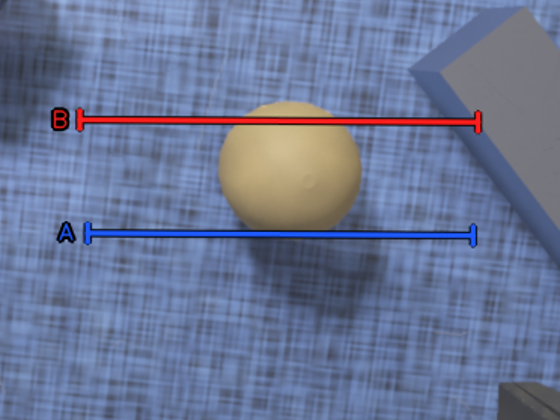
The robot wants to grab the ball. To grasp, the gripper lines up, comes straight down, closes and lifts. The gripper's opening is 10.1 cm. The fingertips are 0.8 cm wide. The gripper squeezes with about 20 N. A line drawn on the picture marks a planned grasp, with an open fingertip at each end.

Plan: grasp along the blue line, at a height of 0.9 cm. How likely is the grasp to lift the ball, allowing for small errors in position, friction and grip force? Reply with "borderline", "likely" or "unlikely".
unlikely
